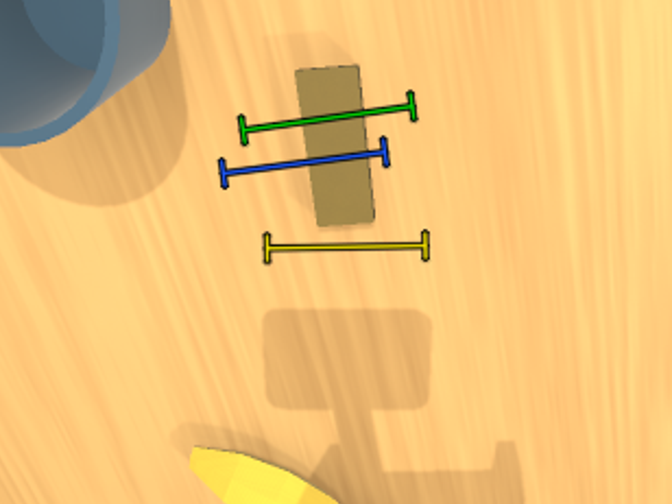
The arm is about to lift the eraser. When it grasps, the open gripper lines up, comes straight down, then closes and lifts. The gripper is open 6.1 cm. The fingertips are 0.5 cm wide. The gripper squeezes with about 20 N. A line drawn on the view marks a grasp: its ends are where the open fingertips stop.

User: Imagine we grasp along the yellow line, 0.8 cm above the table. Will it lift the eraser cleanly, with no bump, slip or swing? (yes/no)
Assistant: no
